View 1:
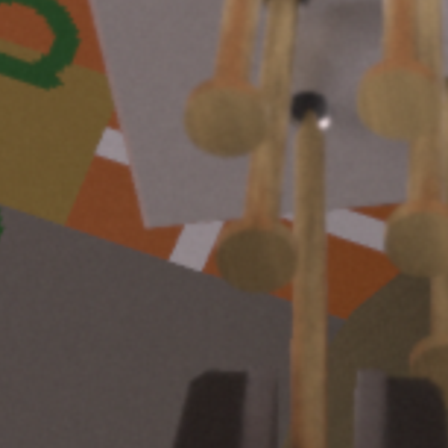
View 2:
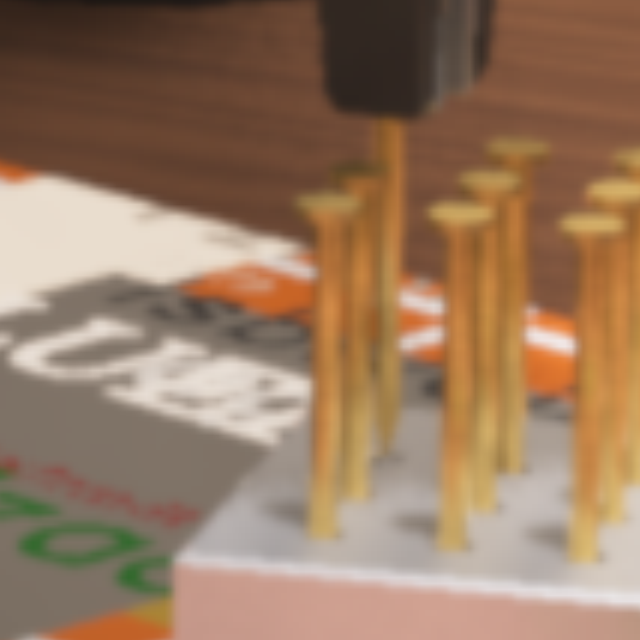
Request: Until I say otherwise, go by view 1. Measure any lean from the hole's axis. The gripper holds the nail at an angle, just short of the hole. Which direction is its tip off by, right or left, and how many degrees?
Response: Left, 3 degrees

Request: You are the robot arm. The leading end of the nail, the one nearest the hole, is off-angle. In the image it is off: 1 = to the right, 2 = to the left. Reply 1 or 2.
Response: 2

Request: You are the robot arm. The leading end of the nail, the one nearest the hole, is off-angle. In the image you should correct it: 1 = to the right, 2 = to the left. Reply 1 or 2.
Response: 1
